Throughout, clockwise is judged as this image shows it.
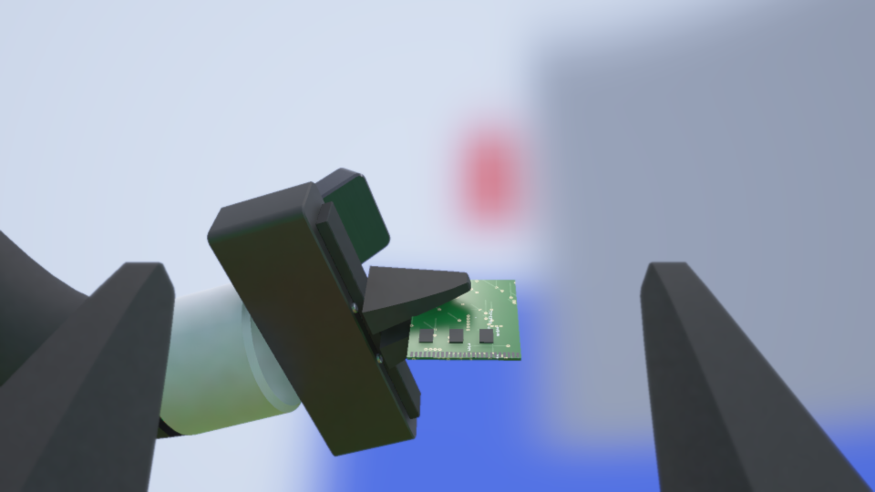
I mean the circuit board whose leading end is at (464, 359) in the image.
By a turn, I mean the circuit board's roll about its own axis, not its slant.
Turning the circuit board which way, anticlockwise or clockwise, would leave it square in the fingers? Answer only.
anticlockwise

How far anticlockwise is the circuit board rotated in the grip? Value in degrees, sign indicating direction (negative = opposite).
-17

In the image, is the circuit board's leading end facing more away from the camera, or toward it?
toward
